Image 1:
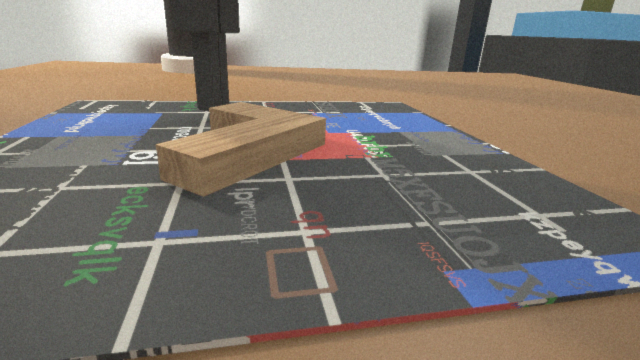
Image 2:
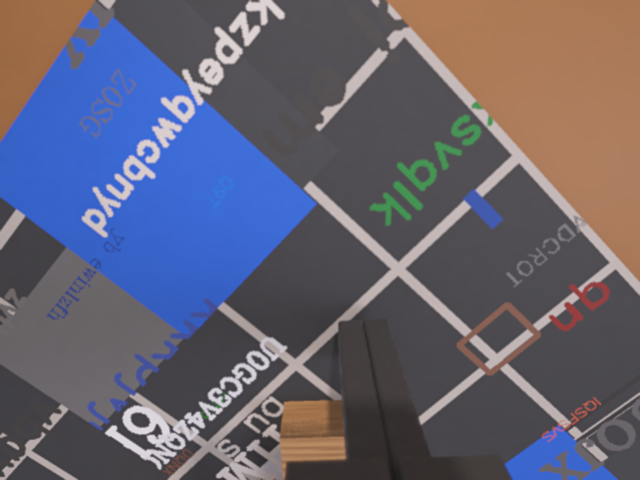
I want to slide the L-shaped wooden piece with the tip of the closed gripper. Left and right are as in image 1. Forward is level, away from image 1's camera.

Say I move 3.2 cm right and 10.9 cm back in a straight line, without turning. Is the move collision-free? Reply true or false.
false
